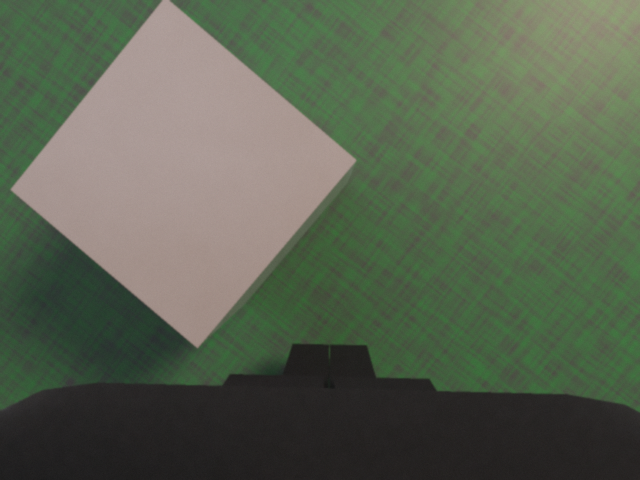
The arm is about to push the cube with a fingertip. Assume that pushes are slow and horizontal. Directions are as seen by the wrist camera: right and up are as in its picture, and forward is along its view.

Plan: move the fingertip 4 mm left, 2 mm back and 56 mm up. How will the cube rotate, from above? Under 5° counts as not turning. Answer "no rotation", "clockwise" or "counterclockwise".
counterclockwise
